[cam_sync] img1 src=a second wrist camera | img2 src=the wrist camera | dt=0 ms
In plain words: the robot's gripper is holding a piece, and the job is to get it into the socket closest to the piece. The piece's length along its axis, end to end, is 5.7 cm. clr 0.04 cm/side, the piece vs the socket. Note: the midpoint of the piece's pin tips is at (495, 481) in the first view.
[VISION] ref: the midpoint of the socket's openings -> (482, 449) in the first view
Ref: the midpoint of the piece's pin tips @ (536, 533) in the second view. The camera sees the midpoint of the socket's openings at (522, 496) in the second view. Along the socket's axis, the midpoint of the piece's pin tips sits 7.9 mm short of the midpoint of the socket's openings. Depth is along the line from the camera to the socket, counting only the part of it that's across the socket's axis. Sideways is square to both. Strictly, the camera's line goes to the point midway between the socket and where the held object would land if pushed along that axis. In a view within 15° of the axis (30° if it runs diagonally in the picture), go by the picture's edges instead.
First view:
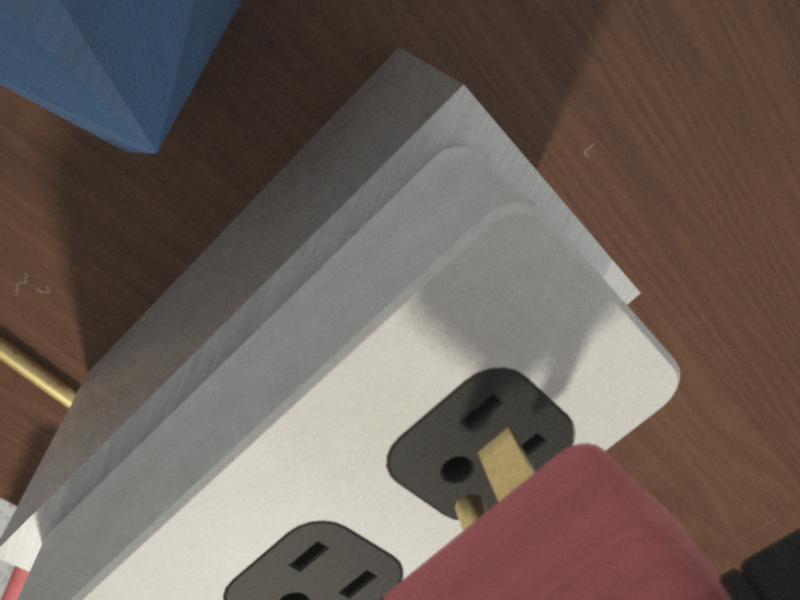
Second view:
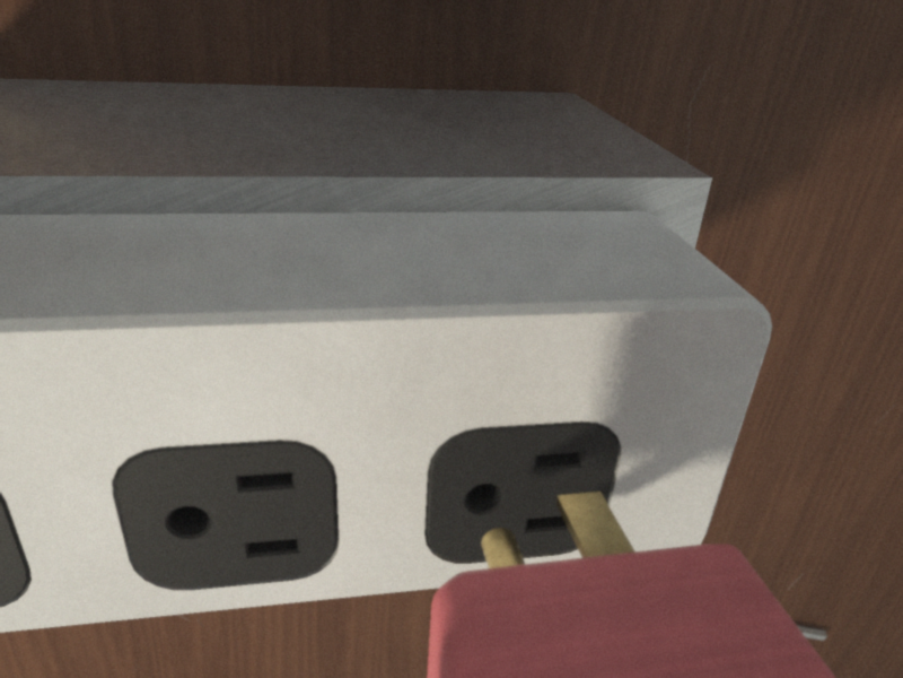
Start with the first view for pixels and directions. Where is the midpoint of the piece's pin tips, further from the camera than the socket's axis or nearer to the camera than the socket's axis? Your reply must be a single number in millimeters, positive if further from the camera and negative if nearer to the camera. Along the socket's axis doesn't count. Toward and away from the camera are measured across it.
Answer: 0
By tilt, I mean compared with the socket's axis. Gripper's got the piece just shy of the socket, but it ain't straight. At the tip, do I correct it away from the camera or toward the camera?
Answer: Toward
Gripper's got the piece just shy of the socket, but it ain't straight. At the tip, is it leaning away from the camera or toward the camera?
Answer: Away
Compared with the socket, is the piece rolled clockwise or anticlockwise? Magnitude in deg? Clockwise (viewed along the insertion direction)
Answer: 0°
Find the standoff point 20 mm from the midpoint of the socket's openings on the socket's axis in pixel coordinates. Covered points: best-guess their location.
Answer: (520, 541)
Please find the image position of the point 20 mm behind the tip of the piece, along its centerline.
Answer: (539, 583)
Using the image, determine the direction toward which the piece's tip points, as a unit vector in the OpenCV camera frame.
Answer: [-0.15, -0.41, 0.90]
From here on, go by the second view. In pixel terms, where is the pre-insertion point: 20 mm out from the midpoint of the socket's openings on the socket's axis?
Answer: (562, 605)
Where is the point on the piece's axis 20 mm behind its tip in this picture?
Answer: (588, 655)
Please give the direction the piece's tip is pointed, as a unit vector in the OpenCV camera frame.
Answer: [-0.20, -0.47, 0.86]
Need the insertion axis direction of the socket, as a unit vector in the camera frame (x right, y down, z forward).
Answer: [-0.17, -0.50, 0.85]
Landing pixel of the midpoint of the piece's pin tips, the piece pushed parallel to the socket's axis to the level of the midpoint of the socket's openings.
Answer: (522, 495)
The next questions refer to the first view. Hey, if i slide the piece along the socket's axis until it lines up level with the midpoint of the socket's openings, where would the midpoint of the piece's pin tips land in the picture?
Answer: (482, 448)
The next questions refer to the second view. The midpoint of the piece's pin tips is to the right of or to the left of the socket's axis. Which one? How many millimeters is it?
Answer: 0 mm
